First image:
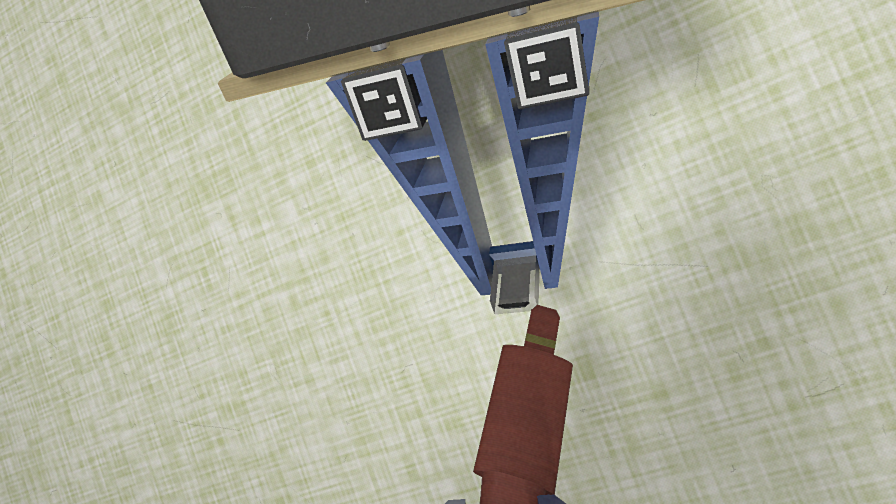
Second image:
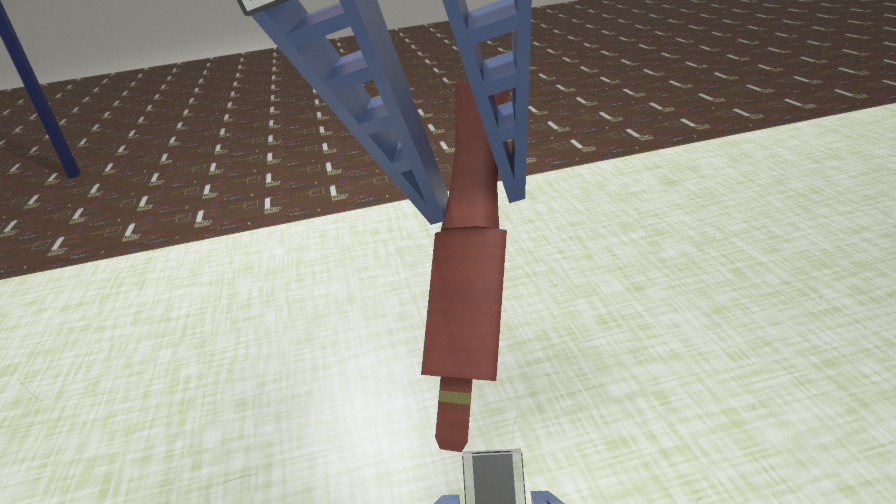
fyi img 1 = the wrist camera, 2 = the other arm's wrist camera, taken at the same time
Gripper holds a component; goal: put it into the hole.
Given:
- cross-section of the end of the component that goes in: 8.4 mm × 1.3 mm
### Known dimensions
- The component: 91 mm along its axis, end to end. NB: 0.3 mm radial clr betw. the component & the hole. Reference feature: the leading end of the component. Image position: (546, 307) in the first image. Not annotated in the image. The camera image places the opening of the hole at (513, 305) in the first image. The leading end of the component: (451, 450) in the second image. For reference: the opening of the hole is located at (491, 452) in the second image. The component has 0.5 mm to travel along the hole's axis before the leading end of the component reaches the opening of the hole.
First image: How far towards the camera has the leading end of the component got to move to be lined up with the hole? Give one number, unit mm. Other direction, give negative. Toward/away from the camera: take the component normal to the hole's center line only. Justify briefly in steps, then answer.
The first image: leading end at (546, 307), hole at (513, 305)
The second image: leading end at (451, 450), hole at (491, 452)
Let g be the gap along the axis, d the offset away from the first image's camera, and s the offset to the right in the first image
s ≈ 9.3 mm
In the first image it looks -0.1 mm out along the axis: 0.74 g + 0.67 d - 0.02 s = -0.1
In the second image it looks 0.8 mm out along the axis: 0.99 g + 0.16 d + 0.04 s = 0.8
Solving: g = 0.5 mm, d = -0.4 mm
=> -0.4

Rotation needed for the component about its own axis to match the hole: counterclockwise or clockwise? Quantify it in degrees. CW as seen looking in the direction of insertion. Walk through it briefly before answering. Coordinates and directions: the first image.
Across its leading end, its midline runs from (537, 305) to (555, 310)
Matched to the hole, that would run from (537, 307) to (555, 308)
So it's rolled about 24° clockwise
=> 24° counterclockwise

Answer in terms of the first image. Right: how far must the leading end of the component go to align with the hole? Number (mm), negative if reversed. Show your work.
Leading end at (546, 307), hole at (513, 305)
Gap along the axis ≈ 0.5 mm
Pushed straight in, it lands at (546, 306)
Its miss has a component of 32.5 px right
Scale that way ≈ 3.49 px/mm
Offset = 32.5 / 3.49 = 9.3 mm
=> -9.3

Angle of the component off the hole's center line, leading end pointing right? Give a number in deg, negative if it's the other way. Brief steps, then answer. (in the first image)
Leading end at (546, 307)
50 mm back along its center line: (514, 476)
If it were straight, that would be at (543, 471)
The difference has a component of 28.0 px left
At about 4.4 px/mm, that's 28.0 / 4.4 = 6.4 mm
Its back end leans asin(6.4 / 50) = 7° that way, so its leading end points right
=> 7
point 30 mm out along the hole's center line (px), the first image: (507, 392)
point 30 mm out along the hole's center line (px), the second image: (482, 317)
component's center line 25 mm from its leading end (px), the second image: (460, 340)
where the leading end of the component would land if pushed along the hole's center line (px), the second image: (451, 452)

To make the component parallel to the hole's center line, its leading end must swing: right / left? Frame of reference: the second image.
right

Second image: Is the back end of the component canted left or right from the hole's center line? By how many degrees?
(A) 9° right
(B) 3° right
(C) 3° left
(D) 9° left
A
